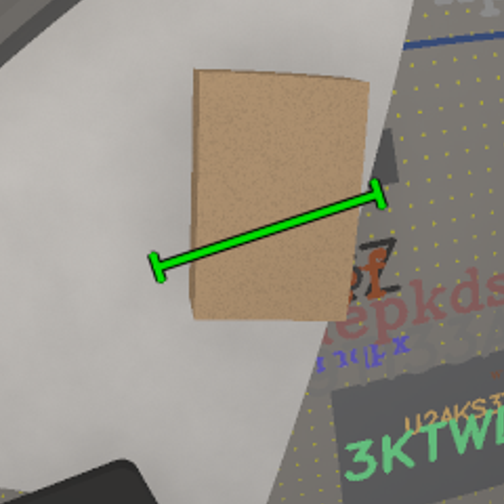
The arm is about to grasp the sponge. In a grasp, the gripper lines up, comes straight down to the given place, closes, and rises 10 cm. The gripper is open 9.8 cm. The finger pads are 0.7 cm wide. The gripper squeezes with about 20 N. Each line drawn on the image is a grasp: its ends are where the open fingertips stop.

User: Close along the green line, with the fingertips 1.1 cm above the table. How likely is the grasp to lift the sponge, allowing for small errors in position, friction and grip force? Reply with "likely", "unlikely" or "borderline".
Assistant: likely
